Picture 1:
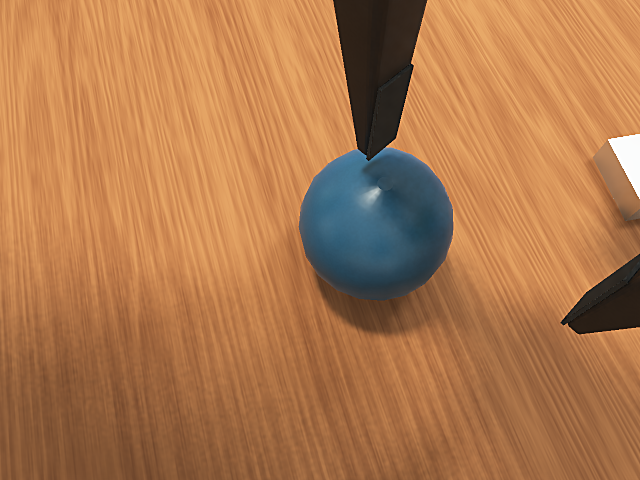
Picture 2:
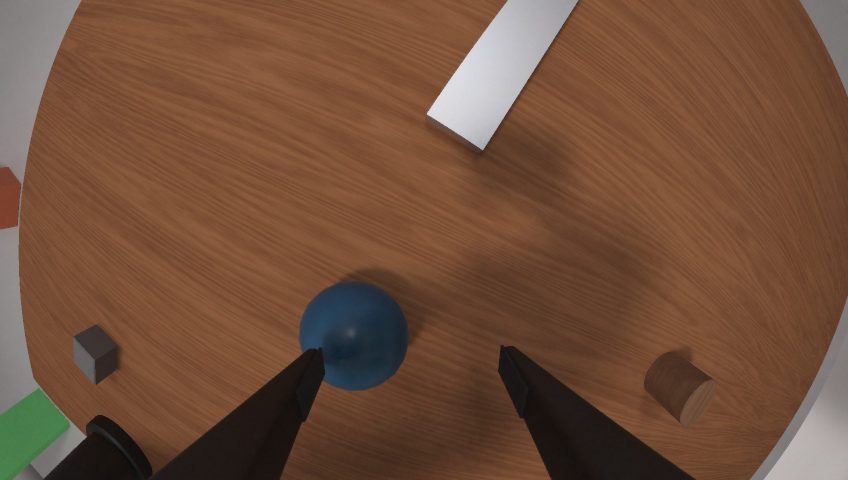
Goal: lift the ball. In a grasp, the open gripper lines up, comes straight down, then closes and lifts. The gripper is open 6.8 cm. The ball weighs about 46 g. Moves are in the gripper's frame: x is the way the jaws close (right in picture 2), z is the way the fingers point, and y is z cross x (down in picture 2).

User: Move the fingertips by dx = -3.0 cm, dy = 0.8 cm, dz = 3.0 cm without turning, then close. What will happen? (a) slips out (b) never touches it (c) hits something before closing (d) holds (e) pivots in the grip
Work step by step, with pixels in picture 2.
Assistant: Open fingertips: (283, 341) and (420, 344)
Their height above the table: 2.8 cm
Way in: clear.
The fingers overlap it by 2.4 cm from their tips.
Width at the pads: 5.2 cm
Once gripped, the pads press on it about 10° from head-on.
Weight: about 46 g
Center of mass: (353, 335), 0.4 cm horizontally from the middle of where it's gripped
The pads can hold that.
Answer: d

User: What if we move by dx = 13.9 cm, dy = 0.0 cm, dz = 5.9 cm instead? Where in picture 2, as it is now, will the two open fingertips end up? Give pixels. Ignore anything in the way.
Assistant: (585, 299) and (663, 290)

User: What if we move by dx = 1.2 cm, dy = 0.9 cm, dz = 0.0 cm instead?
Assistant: (355, 381) and (524, 374)
